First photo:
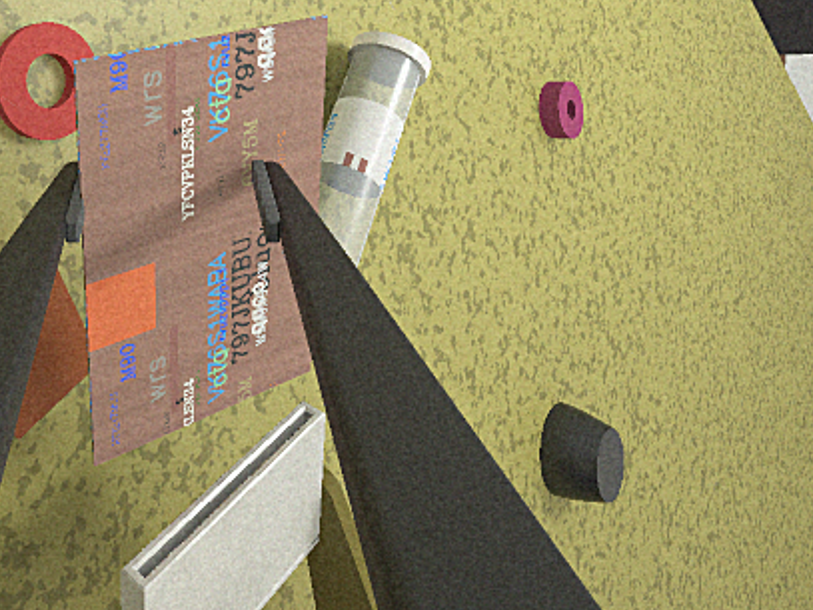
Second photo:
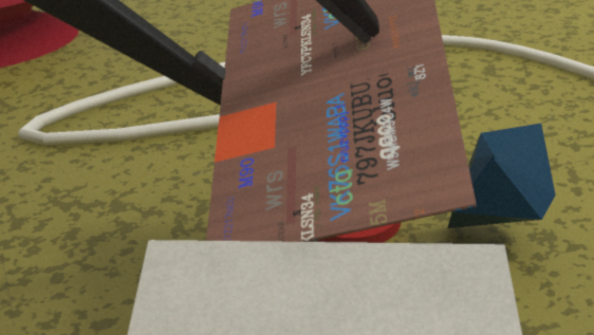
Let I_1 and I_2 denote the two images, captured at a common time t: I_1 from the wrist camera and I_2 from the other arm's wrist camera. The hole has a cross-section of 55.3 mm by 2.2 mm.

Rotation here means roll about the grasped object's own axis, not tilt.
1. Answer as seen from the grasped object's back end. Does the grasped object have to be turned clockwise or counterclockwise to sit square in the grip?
Clockwise
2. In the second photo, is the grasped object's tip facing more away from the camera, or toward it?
Toward
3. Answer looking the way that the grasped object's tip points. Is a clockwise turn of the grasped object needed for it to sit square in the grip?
Yes
